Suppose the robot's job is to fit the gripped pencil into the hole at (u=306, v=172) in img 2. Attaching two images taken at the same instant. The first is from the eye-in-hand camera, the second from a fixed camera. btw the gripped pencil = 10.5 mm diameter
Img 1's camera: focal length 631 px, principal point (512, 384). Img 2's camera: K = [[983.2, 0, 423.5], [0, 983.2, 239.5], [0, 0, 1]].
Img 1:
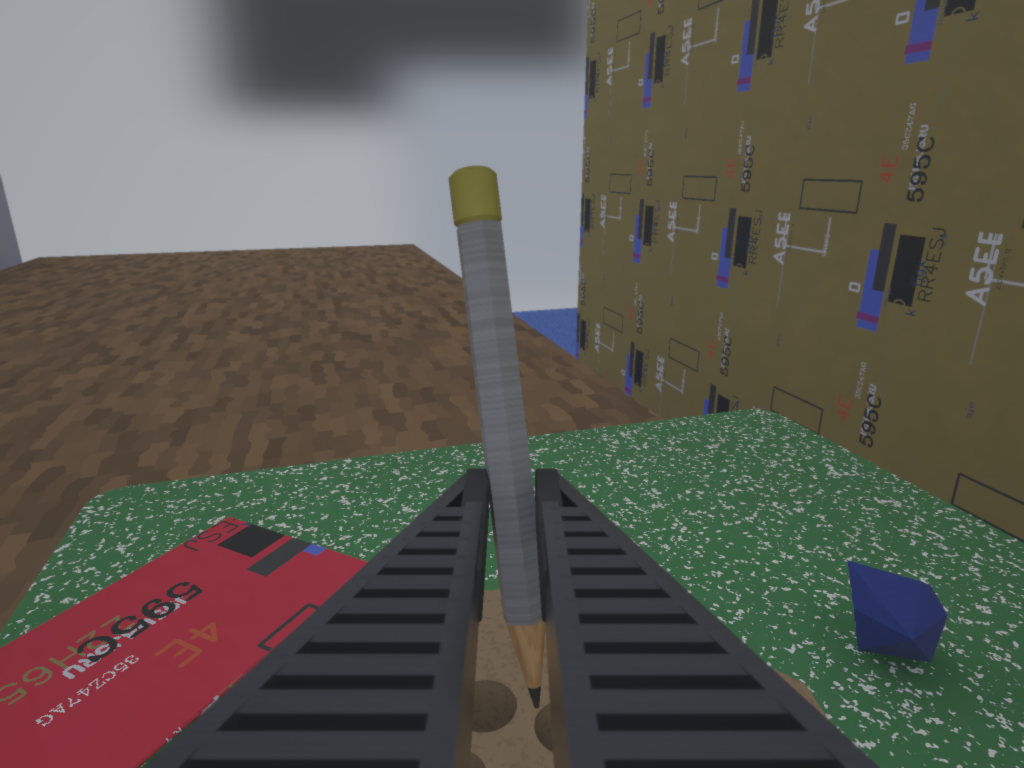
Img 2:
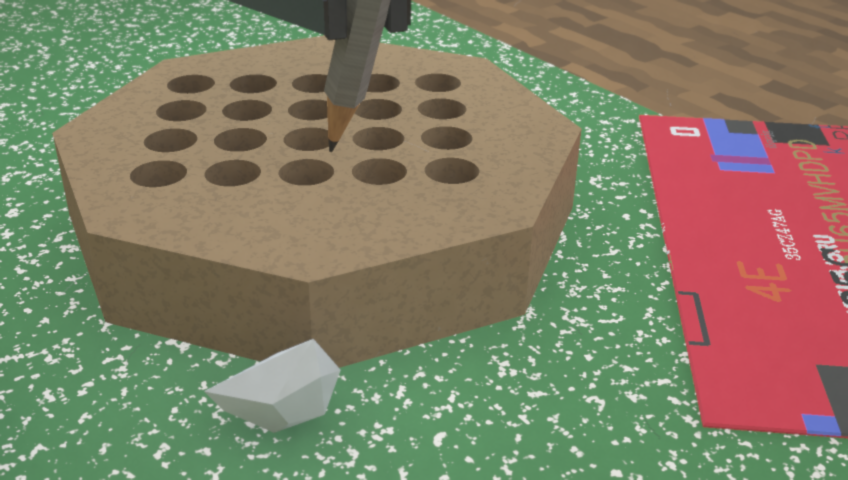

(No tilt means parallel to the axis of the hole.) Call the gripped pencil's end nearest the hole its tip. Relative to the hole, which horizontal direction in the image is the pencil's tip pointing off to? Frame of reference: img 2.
Left

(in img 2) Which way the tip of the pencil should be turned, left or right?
It should be turned to the right.

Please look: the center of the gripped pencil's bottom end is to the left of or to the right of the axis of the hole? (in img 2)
right

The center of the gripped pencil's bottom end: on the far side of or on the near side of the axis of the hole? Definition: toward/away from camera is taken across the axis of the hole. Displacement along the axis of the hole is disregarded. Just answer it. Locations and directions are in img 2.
far side

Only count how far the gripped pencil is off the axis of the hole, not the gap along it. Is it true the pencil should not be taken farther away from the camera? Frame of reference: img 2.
Yes

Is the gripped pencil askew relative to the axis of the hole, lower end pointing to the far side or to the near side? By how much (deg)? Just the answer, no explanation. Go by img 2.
far side, 17°

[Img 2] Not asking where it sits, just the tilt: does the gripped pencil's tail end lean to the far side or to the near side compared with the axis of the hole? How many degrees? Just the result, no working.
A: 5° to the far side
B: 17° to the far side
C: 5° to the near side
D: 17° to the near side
D
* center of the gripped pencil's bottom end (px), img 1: (536, 707)
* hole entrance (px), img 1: (568, 726)
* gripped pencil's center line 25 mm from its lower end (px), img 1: (523, 593)
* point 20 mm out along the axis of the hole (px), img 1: (570, 653)
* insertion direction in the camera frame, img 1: [0.00, 0.95, 0.33]
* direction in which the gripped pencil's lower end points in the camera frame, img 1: [0.12, 0.99, 0.00]
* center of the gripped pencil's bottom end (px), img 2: (330, 150)
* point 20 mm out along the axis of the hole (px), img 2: (302, 103)
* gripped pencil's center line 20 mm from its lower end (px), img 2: (344, 94)
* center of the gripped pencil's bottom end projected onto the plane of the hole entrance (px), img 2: (331, 168)
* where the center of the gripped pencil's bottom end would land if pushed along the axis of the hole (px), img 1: (536, 726)

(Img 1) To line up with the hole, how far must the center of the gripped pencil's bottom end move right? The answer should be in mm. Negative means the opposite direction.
+7
